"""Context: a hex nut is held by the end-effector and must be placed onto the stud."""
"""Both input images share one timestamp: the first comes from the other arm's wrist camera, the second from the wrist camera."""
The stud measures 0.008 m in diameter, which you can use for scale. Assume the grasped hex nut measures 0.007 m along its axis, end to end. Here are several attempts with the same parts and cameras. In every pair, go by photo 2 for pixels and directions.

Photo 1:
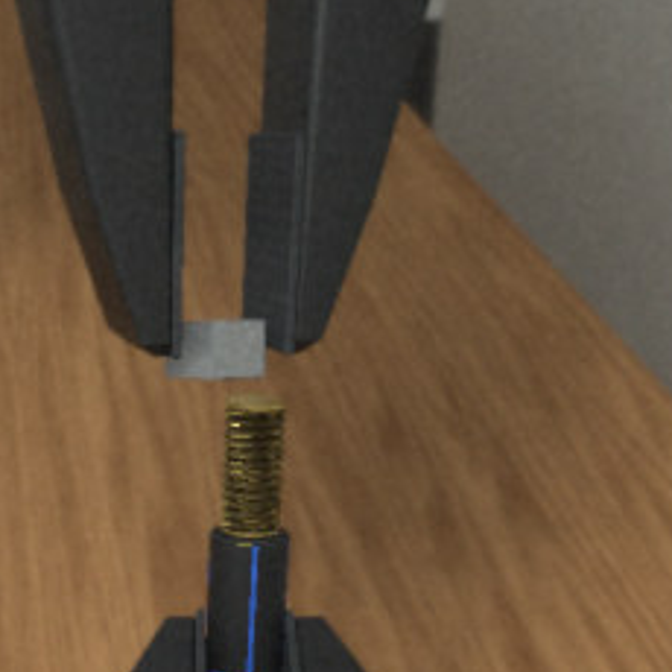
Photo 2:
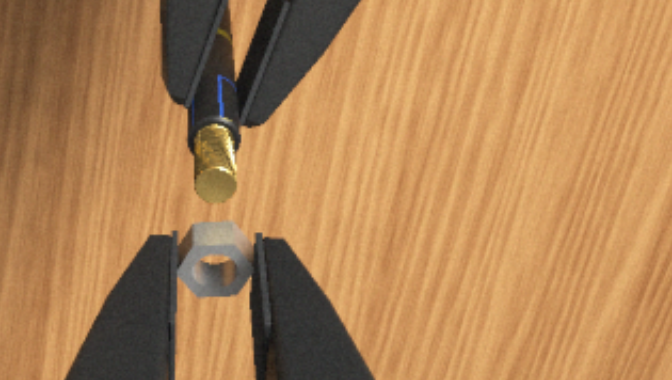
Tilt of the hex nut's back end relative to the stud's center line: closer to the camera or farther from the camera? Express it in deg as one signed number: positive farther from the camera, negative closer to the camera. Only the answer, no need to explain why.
6
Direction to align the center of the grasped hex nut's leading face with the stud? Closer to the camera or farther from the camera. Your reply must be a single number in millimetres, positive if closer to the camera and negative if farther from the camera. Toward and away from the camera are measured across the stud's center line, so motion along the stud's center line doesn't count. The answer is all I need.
12.8
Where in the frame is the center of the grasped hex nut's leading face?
(214, 247)

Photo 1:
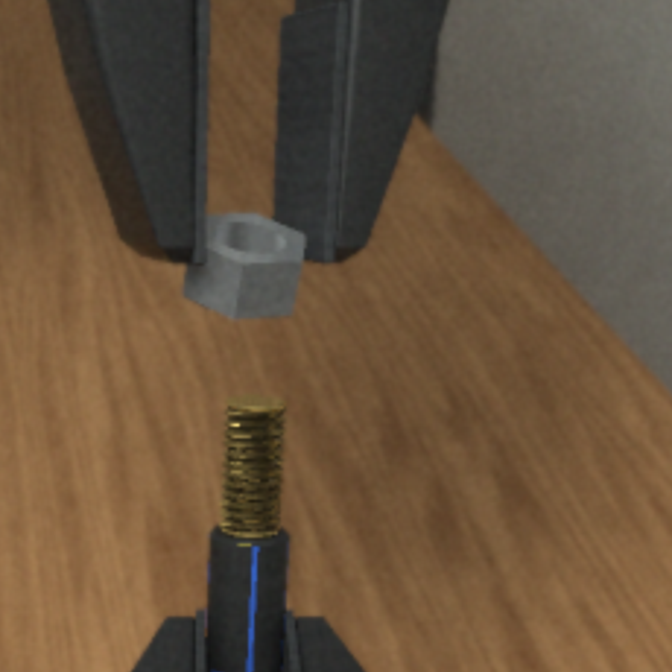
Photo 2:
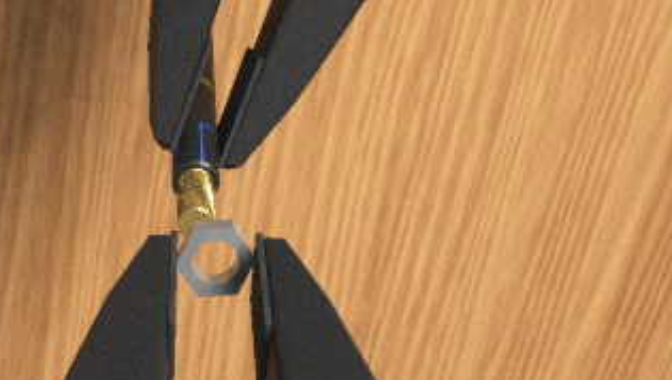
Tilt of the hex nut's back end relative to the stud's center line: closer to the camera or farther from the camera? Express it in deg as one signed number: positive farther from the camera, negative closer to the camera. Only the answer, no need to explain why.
-19
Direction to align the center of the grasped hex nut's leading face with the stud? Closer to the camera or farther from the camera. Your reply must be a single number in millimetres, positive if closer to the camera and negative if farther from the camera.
-1.7
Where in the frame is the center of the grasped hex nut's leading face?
(214, 253)
